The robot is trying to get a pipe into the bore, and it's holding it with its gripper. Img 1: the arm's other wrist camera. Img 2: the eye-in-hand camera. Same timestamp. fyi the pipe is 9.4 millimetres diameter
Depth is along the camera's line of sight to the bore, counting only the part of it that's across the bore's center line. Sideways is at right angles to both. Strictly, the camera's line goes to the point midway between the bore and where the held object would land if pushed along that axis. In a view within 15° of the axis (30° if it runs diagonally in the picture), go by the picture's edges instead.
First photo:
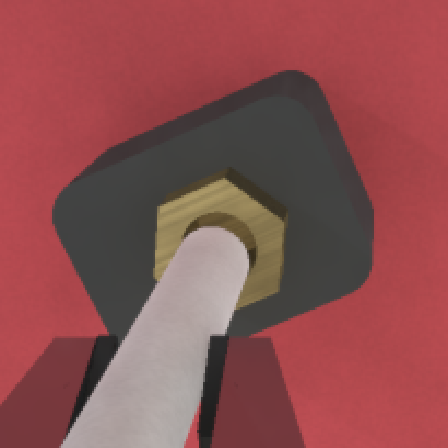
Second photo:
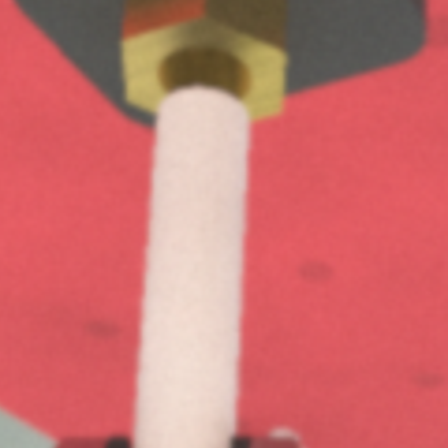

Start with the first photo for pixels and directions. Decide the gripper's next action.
It's lined up and straight, so guide it straight in.
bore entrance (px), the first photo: (218, 250)
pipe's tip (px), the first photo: (212, 262)
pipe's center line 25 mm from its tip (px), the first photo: (185, 318)
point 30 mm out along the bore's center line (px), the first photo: (188, 315)
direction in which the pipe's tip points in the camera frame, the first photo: [0.01, -0.35, 0.93]
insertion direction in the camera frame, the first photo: [0.00, -0.35, 0.93]
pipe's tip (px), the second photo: (203, 117)
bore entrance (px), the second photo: (204, 78)
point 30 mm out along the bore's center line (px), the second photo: (189, 326)
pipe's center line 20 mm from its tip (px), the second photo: (193, 283)
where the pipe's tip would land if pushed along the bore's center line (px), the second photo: (206, 76)
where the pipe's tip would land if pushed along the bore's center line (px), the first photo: (217, 252)
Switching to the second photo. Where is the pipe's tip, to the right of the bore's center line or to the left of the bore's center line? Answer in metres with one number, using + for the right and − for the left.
0.0001
